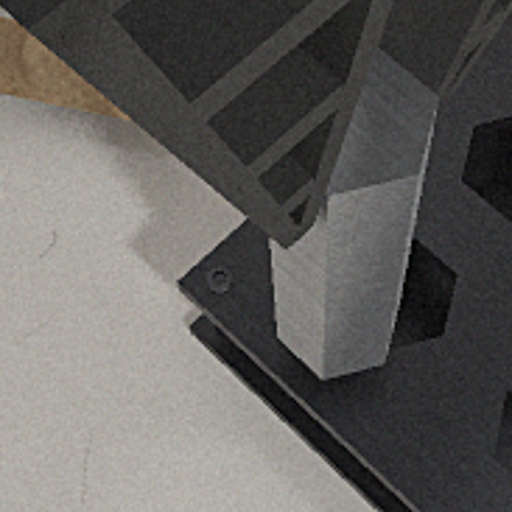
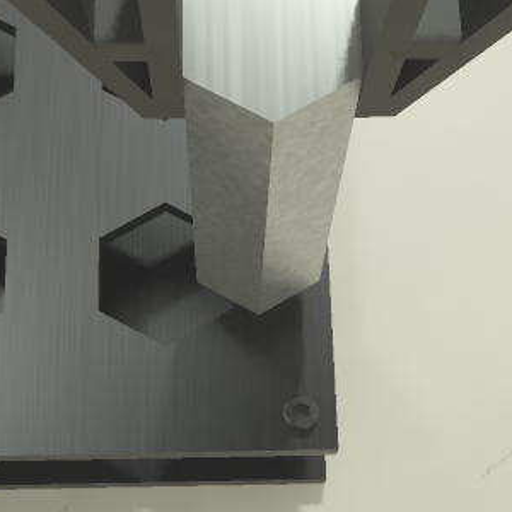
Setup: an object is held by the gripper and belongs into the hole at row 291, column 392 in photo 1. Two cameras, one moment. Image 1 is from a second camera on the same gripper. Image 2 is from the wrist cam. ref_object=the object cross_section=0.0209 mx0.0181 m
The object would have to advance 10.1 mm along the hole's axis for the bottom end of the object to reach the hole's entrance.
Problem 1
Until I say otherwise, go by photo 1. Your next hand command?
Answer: Move the object 8.4 mm right and 11.4 mm to the far side. Then slide it straight in.
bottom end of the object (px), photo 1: [338, 322]
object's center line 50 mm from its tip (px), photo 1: [348, 169]
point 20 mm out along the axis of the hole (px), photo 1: [402, 242]
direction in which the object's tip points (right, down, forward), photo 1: [0.01, 0.36, 0.93]
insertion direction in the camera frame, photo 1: [0.00, 0.34, 0.94]
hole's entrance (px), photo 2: [165, 272]
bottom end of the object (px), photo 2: [257, 248]
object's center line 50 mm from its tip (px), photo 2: [268, 85]
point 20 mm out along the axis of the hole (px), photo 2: [159, 222]
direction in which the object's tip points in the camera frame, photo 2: [0.00, 0.32, 0.95]
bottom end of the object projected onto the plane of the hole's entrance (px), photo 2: [255, 272]
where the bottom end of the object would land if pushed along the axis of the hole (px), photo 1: [336, 343]
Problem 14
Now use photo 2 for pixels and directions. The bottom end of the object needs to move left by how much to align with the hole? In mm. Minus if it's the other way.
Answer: +14.2
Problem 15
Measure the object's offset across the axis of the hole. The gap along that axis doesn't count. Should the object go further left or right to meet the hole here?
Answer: left
